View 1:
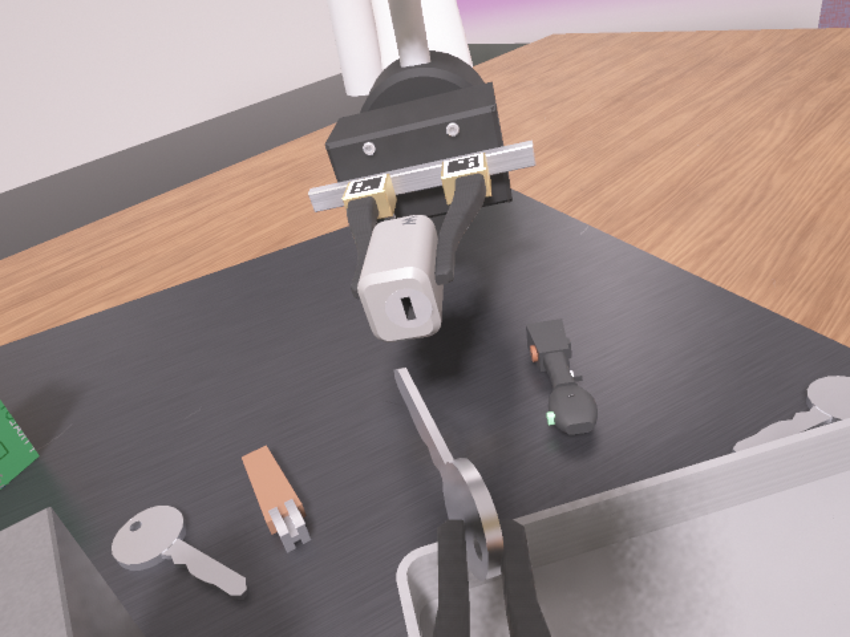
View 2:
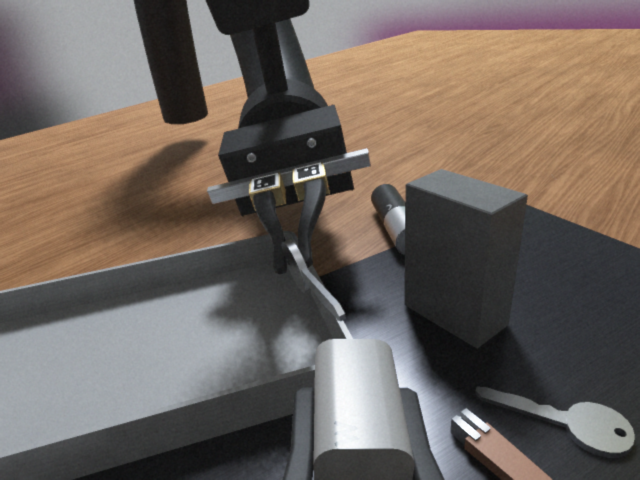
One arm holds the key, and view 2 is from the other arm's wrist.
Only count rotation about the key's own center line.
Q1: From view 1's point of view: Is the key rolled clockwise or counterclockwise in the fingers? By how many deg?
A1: 1° clockwise
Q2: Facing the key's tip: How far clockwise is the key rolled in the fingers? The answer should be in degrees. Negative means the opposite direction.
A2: -1
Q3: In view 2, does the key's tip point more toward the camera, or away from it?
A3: toward
